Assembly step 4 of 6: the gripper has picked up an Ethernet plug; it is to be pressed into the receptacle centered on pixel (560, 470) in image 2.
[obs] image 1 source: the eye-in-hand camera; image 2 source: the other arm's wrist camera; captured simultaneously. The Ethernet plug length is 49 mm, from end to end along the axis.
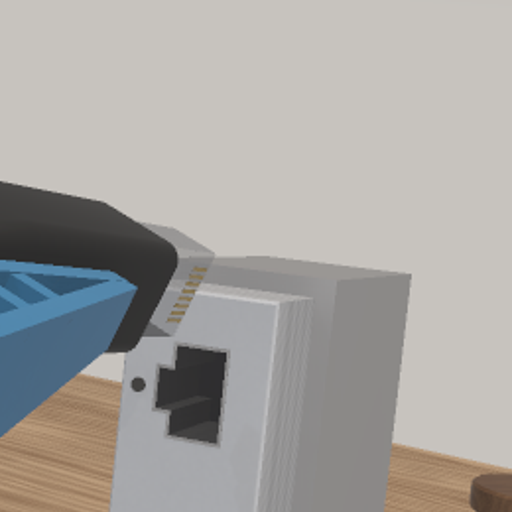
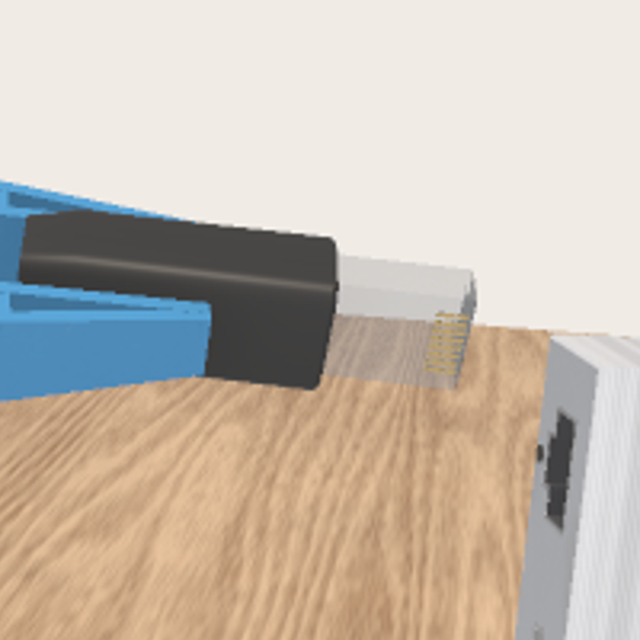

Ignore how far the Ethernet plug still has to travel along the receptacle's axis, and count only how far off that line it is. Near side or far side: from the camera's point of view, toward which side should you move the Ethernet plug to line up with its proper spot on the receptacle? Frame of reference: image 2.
Far side
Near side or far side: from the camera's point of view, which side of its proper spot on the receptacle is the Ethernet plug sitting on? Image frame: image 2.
Near side
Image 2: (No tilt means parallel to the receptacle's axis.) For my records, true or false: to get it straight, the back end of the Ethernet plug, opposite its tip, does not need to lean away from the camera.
True
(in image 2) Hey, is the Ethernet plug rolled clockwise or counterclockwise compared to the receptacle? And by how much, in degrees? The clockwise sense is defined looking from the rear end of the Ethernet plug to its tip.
22 degrees clockwise
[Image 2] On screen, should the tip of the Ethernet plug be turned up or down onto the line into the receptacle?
up
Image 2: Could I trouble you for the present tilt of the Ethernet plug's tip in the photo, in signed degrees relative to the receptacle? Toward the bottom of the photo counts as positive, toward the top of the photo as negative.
+4°
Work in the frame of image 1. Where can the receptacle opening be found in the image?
[197, 394]
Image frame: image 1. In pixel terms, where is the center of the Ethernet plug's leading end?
[174, 282]
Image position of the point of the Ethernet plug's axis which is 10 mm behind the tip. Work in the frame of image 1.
[134, 278]
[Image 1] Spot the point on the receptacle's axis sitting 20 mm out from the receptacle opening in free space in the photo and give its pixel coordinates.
[132, 412]
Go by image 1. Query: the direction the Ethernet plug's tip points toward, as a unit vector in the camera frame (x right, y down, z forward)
[0.44, 0.06, 0.89]
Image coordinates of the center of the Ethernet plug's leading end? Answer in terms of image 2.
[464, 330]
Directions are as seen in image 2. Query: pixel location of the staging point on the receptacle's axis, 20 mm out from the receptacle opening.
[380, 461]
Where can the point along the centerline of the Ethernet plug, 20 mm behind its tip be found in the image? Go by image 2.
[282, 309]
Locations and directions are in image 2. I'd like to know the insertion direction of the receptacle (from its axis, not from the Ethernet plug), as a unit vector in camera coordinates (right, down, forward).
[1.00, 0.05, -0.04]
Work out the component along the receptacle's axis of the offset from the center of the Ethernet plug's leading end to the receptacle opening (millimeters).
12.3
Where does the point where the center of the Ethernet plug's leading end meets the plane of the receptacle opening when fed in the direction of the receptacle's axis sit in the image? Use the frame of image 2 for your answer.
[577, 335]
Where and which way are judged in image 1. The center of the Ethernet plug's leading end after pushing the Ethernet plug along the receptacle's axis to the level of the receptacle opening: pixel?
[211, 280]
